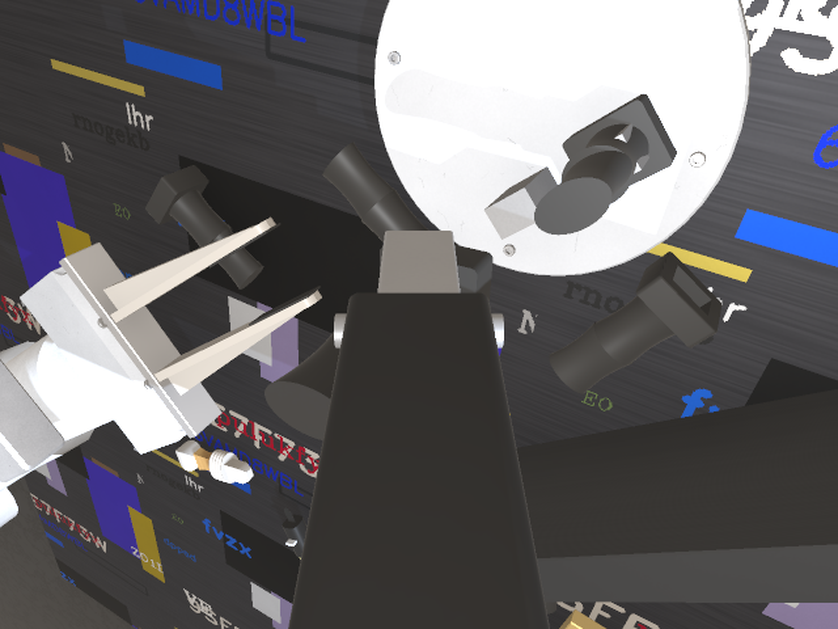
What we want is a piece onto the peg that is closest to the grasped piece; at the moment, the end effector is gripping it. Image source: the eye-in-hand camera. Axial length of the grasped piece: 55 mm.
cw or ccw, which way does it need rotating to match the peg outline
ccw
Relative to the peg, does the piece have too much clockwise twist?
Yes.
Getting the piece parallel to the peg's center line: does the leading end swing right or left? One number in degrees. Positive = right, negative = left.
0
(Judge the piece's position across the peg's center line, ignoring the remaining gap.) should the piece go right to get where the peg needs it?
yes
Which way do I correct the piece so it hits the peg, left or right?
right
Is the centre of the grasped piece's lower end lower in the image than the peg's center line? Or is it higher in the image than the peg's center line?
Lower
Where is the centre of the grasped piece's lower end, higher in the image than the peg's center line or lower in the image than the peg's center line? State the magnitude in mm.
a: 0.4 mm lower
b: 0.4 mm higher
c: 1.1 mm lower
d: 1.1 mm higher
c
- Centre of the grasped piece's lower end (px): (443, 279)
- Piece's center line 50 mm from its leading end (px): (323, 396)
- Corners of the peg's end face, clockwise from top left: (483, 209), (524, 187), (542, 219), (501, 239)
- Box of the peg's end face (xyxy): [483, 187, 542, 239]
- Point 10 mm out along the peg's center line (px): (500, 226)
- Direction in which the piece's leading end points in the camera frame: [0.46, -0.46, 0.76]
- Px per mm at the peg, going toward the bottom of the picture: 3.2
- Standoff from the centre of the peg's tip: 44.2 mm
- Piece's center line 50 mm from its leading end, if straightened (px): (323, 396)
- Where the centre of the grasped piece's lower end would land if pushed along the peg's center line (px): (507, 217)
